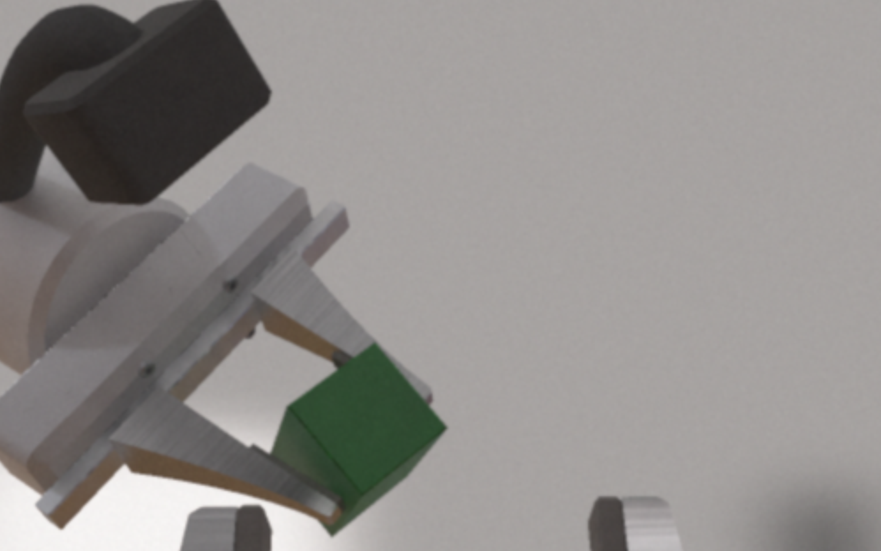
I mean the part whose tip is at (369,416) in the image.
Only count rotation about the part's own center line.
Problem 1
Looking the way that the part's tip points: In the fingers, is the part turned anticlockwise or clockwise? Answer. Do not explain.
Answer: anticlockwise
